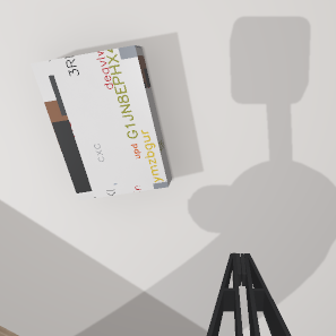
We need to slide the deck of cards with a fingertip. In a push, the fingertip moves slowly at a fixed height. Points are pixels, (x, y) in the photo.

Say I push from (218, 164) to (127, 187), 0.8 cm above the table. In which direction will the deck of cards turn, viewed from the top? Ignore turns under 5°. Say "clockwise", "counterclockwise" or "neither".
clockwise
